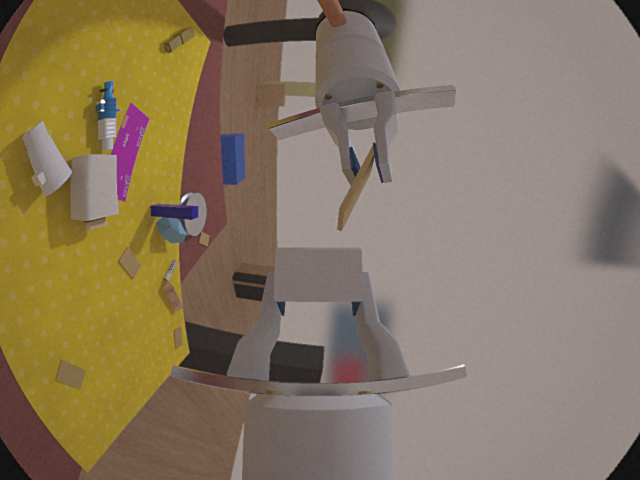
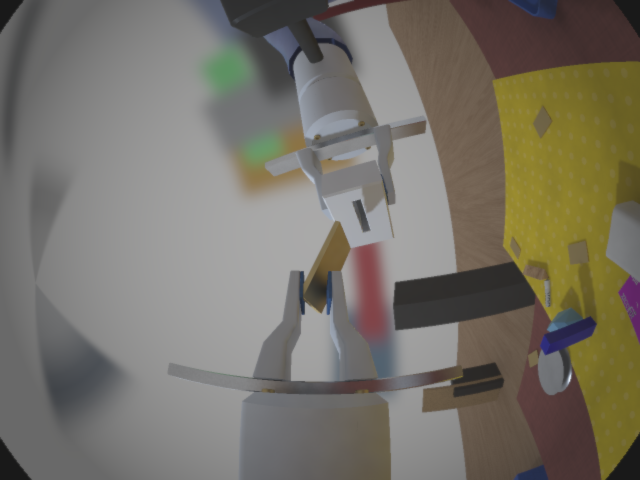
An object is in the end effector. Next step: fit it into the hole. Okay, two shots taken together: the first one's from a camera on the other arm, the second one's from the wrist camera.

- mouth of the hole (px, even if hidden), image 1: [317, 257]
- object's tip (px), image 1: [340, 221]
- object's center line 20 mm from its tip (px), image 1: [356, 190]
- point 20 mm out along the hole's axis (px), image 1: [318, 220]
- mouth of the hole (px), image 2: [362, 217]
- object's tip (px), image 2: [343, 235]
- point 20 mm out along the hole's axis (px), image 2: [366, 242]
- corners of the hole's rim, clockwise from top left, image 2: [352, 201], [360, 199], [370, 230], [363, 232]
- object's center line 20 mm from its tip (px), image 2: [329, 265]
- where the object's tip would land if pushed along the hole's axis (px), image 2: [341, 213]
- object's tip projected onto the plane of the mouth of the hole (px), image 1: [341, 254]
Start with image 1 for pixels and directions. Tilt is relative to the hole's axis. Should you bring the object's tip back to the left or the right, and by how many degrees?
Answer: The right, 27.2°
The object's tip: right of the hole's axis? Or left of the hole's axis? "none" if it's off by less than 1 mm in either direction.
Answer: right
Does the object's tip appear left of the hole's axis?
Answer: no
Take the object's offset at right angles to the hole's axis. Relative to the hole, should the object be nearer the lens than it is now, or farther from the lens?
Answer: Farther
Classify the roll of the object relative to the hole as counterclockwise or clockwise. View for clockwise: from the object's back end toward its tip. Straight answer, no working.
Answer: clockwise
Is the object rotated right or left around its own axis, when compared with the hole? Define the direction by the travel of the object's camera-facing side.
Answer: left
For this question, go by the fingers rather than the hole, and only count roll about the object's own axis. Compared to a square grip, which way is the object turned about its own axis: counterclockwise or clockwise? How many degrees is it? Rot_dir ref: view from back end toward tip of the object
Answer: 21.5° counterclockwise
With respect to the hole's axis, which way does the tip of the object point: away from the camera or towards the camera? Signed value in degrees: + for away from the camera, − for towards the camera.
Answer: -3.9
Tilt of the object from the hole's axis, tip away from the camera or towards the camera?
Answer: towards
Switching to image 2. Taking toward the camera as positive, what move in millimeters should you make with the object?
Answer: -5.2 mm
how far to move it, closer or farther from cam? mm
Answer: farther, 5.2 mm
